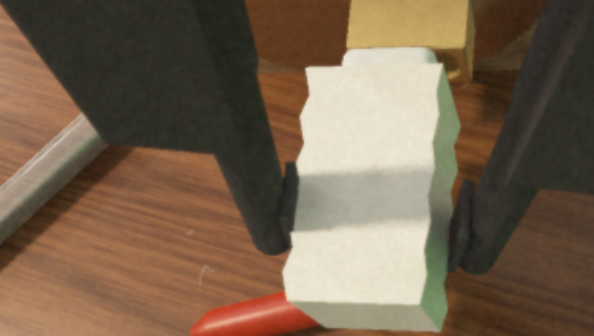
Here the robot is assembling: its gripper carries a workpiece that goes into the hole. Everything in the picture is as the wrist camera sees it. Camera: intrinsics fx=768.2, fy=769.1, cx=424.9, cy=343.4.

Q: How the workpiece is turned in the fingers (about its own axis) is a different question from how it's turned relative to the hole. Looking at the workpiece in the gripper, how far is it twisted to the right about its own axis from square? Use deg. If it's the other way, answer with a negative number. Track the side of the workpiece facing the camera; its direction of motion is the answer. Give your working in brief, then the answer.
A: Across its tip, its midline runs from (348, 60) to (435, 58)
Square in the fingers, that would run from (347, 54) to (435, 64)
So it's rolled about 15° to the left
Answer: -15

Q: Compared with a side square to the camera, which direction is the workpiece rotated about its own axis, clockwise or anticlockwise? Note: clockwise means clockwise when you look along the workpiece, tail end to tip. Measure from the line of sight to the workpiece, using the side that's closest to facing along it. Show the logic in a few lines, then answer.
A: Across its tip, its midline runs from (348, 60) to (435, 58)
Square to the camera, that would run from (347, 54) to (435, 64)
So it's rolled about 16° anticlockwise
Answer: anticlockwise

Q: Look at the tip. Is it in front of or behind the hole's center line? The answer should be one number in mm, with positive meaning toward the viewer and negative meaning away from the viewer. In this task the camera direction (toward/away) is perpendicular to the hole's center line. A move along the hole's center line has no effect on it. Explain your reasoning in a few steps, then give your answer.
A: Tip at (391, 59), hole at (410, 66)
Gap along the axis ≈ 1.2 mm
Pushed straight in, it lands at (392, 53)
Its miss has a component of 10.8 px toward the viewer
Scale that way ≈ 2.71 px/mm
Offset = 10.8 / 2.71 = 4.0 mm
Answer: 4.0

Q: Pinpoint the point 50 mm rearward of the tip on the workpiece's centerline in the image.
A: (369, 307)

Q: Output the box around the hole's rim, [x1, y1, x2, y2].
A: [361, 52, 460, 79]

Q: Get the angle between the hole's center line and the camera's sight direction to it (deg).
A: 60°

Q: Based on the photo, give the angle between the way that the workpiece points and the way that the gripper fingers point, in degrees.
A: 90°

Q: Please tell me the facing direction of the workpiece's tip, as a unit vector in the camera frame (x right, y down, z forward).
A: [0.07, -0.98, 0.18]

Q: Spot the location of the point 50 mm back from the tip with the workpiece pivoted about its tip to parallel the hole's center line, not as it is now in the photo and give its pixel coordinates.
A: (369, 307)

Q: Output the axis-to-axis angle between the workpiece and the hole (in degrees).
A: 0°
